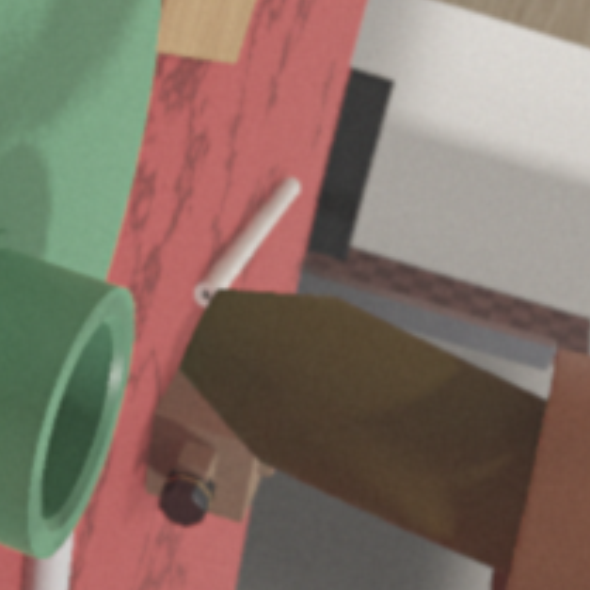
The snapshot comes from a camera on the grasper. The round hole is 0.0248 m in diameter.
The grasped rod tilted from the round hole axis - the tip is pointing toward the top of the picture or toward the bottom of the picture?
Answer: Up
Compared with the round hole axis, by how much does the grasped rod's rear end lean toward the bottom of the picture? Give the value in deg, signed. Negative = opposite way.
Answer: 9
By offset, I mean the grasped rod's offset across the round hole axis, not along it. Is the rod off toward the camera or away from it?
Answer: toward
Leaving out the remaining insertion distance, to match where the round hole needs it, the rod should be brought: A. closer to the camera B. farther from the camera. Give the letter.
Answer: B
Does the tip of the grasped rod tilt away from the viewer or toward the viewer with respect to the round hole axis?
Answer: Toward
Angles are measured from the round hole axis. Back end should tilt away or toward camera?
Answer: toward
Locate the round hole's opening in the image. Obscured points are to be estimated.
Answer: [84, 424]
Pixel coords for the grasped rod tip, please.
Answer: [198, 328]
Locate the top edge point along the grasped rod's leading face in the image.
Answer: [218, 287]
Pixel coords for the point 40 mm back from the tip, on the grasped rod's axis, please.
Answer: [507, 478]
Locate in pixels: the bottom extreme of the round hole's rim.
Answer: [56, 522]
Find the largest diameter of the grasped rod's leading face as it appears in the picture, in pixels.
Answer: 91 px
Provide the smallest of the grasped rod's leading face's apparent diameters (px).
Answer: 7 px
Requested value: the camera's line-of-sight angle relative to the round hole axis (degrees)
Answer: 76 degrees
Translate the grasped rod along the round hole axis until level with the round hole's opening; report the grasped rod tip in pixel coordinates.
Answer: [110, 299]
